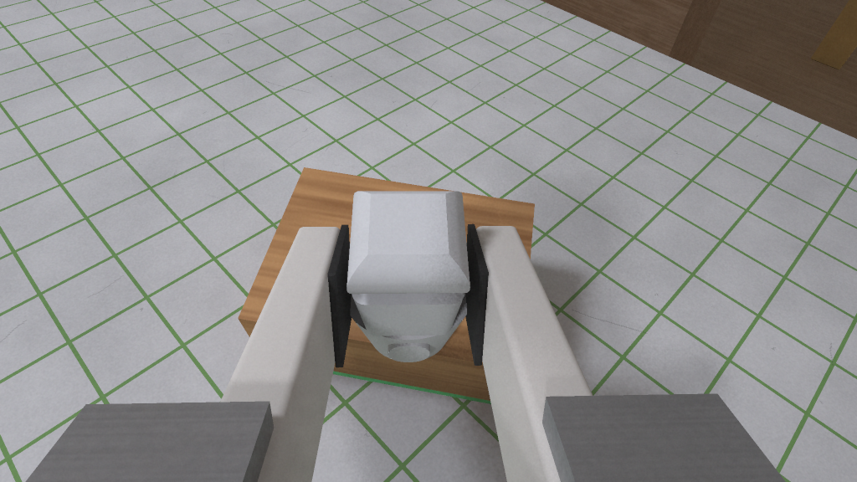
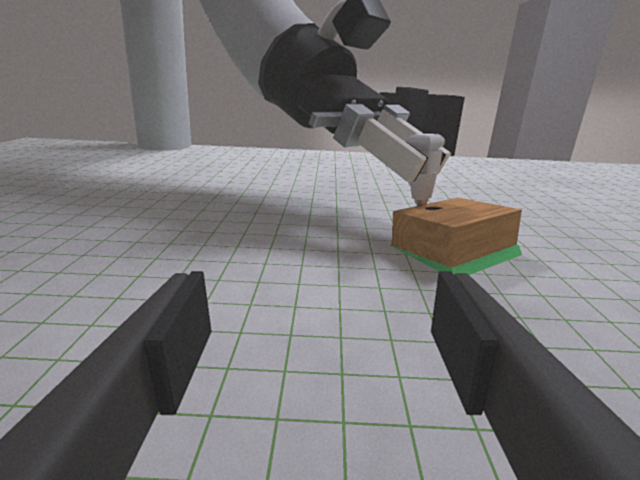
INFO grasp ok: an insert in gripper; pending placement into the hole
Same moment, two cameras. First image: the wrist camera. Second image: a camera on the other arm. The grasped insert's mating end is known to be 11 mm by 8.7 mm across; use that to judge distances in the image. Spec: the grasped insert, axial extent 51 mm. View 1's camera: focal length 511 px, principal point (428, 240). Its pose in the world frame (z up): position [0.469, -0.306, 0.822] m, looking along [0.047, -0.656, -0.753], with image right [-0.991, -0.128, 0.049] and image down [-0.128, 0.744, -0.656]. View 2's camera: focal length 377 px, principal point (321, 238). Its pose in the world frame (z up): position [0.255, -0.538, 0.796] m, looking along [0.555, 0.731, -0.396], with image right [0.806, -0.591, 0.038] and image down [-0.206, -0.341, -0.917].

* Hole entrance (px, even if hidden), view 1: (419, 302)
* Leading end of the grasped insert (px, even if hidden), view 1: (409, 345)
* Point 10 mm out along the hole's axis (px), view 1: (420, 283)
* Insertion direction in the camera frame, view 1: [-0.03, 0.57, 0.82]
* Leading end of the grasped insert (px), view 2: (421, 205)
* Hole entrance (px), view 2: (434, 208)
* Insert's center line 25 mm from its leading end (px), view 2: (423, 171)
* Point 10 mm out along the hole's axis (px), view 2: (435, 194)
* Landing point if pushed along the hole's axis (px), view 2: (421, 205)
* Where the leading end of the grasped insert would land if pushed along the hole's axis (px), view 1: (409, 346)

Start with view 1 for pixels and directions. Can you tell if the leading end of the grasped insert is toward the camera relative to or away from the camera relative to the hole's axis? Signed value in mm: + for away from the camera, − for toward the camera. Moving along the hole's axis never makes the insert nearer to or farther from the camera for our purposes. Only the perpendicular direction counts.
-12

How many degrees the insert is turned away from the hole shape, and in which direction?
11.8° counterclockwise

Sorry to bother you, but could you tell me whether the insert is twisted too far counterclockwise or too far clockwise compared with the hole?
Counterclockwise

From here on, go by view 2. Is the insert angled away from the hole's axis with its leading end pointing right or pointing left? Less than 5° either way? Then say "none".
none
